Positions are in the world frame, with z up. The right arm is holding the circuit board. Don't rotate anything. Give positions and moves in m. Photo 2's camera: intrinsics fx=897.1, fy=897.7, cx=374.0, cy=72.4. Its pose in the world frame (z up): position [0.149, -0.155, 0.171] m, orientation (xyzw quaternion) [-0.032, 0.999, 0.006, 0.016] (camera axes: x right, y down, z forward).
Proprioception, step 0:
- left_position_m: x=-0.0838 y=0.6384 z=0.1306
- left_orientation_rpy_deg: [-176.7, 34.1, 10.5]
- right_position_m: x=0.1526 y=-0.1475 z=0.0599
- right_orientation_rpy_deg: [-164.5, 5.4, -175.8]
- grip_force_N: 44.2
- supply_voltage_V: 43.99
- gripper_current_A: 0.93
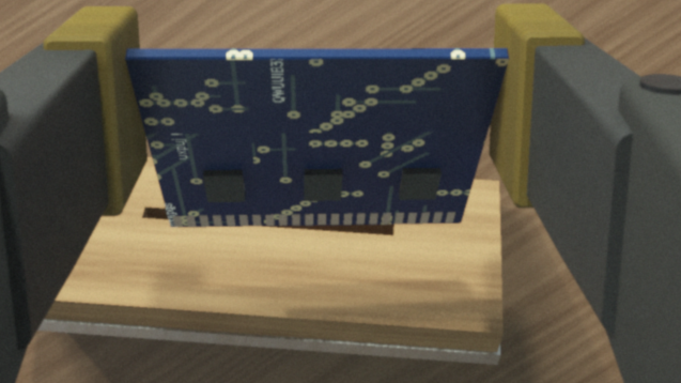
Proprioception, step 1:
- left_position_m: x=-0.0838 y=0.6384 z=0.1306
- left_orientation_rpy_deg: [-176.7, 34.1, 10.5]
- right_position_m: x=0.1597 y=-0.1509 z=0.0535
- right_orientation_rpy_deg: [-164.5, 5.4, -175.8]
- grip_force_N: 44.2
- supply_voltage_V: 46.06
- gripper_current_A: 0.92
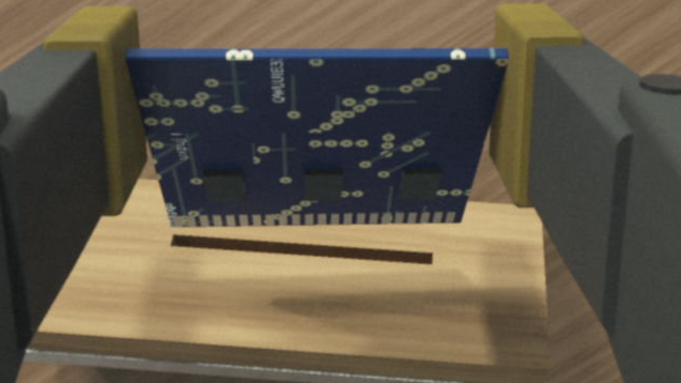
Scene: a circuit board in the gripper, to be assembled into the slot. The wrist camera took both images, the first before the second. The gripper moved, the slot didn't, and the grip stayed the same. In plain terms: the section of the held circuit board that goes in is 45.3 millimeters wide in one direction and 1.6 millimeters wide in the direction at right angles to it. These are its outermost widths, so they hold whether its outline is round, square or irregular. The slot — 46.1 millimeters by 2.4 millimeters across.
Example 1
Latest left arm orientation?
[-176.7, 34.1, 10.5]

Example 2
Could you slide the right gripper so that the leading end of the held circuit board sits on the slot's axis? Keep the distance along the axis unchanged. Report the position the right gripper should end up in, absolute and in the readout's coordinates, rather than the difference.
x=0.1636 y=-0.1545 z=0.0503
